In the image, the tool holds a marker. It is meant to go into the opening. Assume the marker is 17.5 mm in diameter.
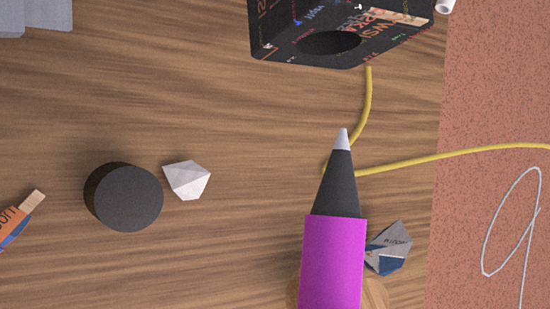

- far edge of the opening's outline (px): [329, 54]
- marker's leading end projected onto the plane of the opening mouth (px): [334, 36]
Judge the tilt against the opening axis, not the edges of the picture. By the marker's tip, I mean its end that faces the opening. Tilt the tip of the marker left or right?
Left
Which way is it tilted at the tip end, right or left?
right
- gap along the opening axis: 27.0 mm
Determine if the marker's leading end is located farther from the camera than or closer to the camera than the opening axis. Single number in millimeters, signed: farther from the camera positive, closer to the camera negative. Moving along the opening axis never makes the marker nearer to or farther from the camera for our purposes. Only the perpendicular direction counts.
-5.3
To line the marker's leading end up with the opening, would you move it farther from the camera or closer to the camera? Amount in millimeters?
farther, 5.3 mm
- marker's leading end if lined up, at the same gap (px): [336, 132]
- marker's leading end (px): [343, 128]
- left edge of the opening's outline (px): [295, 47]
